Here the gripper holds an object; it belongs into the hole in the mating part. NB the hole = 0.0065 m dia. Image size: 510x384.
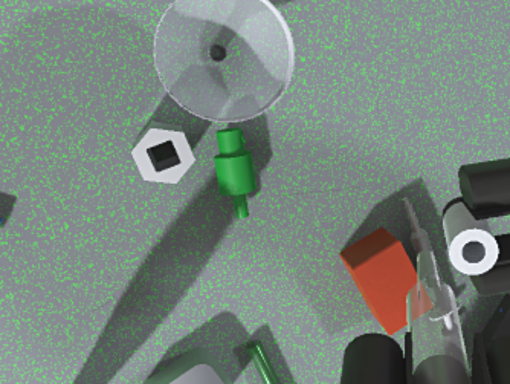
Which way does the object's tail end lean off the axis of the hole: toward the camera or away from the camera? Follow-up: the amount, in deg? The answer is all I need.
0°
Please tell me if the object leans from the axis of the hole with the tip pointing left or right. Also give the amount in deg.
0°
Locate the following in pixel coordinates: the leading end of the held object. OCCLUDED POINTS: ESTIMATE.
(425, 257)
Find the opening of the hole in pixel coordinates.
(473, 252)
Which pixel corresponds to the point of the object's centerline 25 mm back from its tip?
(430, 301)
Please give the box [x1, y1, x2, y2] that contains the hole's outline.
[461, 240, 485, 263]
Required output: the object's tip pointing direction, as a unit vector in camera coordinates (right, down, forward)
[-0.01, -0.27, 0.96]
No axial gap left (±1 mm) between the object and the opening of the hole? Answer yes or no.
Yes
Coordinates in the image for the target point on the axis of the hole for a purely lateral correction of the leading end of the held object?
(473, 252)
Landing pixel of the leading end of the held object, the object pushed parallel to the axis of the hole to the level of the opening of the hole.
(425, 257)
